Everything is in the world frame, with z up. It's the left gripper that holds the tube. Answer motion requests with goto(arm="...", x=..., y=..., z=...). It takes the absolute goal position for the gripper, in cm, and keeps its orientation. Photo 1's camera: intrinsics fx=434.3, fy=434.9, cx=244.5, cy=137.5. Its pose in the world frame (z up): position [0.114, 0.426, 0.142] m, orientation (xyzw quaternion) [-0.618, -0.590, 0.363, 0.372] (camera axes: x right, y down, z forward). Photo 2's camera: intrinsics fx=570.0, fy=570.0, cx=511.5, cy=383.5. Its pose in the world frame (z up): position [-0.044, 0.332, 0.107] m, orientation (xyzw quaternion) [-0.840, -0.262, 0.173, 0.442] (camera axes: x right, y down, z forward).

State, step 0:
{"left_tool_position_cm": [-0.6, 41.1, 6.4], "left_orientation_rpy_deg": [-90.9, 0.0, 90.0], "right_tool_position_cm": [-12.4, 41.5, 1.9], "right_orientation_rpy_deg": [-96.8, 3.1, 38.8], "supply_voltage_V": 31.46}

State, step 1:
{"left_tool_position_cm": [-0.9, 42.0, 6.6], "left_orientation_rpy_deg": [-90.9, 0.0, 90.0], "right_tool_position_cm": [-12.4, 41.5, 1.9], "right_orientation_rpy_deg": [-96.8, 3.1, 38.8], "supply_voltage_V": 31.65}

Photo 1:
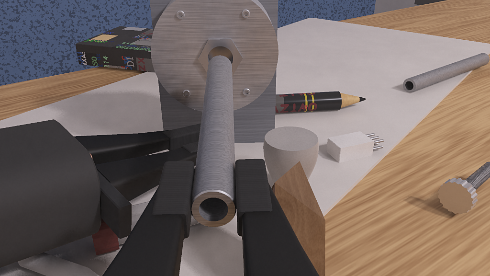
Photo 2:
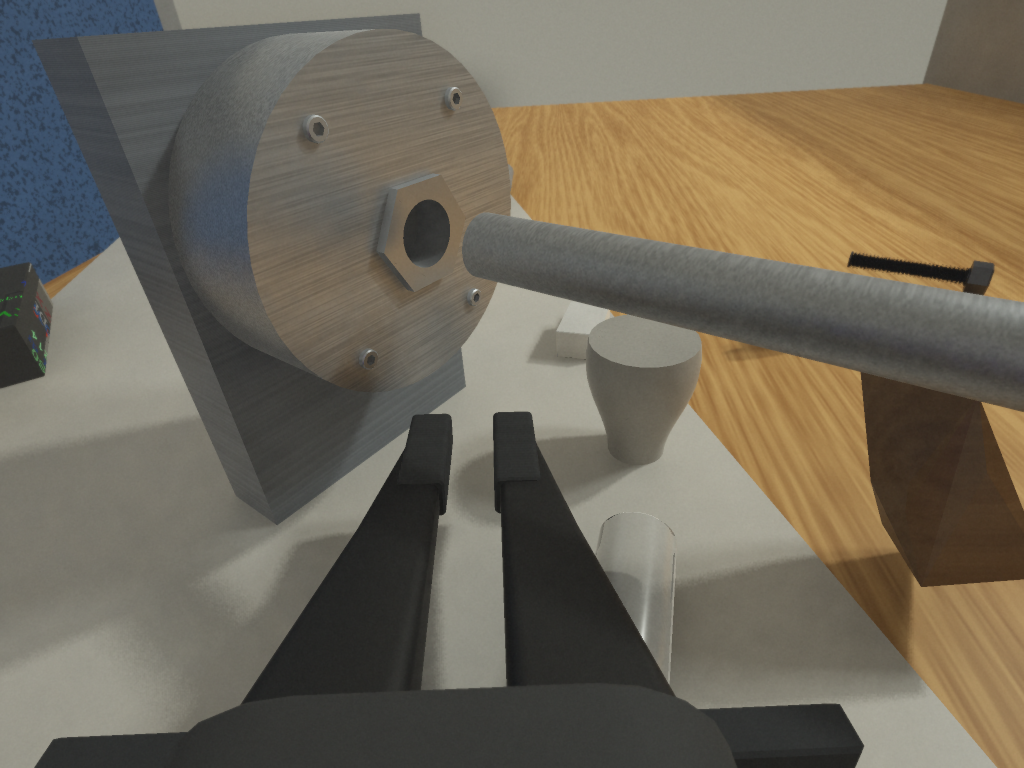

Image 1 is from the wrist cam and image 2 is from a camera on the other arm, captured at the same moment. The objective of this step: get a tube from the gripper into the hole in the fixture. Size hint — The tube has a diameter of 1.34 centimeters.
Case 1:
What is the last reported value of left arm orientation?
[-90.9, 0.0, 90.0]
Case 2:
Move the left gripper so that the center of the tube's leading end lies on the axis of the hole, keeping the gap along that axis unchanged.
goto(arm="left", x=-0.9, y=42.0, z=6.6)
